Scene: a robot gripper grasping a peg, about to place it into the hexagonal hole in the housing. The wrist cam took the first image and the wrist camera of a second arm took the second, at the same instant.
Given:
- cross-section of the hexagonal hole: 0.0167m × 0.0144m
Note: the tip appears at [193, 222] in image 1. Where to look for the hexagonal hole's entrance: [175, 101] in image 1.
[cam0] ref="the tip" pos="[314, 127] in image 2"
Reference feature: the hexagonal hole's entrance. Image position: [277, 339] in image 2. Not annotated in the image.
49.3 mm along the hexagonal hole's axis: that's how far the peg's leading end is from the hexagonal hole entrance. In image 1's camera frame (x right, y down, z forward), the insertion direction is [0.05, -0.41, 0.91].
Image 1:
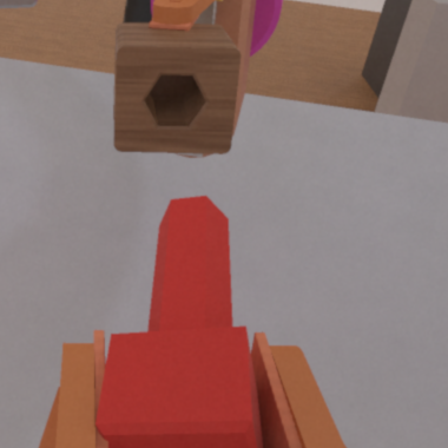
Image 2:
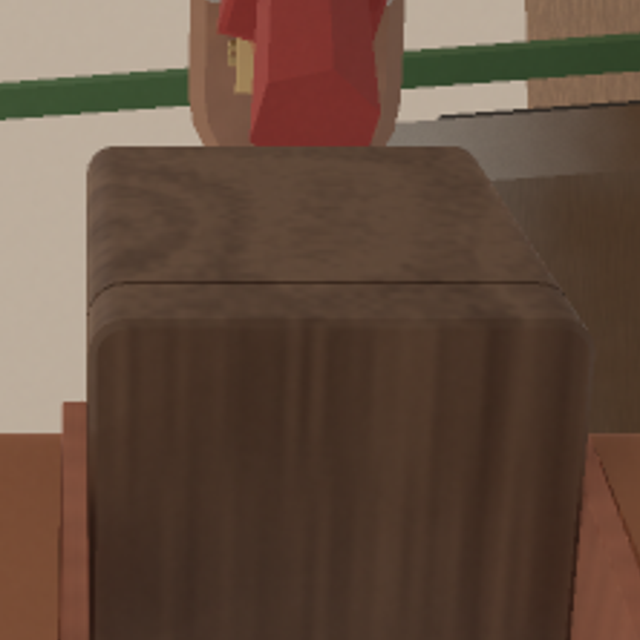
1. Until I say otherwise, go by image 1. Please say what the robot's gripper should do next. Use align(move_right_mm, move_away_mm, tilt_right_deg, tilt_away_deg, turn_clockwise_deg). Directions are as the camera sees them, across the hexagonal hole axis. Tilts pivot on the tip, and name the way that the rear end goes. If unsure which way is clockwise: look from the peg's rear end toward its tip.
align(2.8, -9.3, 9, -5, 14)

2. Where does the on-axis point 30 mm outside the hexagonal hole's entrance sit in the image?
[187, 143]

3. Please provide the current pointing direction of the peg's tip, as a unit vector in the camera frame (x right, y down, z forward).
[0.17, -0.51, 0.84]

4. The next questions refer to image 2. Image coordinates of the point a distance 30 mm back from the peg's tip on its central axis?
[311, 19]

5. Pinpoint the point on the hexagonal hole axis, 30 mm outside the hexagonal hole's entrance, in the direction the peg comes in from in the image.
[241, 195]

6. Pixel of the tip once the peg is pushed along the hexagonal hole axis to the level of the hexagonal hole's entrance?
[401, 339]

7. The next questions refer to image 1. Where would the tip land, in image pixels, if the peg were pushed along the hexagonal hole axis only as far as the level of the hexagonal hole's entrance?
[172, 135]
